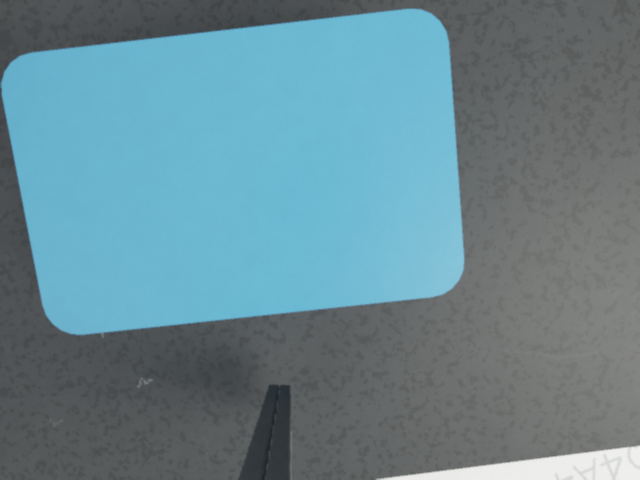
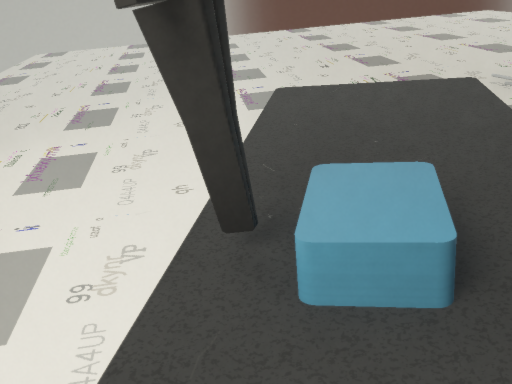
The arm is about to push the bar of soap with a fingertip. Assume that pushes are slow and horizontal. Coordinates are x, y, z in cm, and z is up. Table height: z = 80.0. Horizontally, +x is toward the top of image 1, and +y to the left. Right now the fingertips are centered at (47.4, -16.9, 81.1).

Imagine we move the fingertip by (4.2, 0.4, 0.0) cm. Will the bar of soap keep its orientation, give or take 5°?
Yes.

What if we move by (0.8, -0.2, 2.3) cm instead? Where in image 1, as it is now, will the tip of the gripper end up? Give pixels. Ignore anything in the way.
(277, 431)
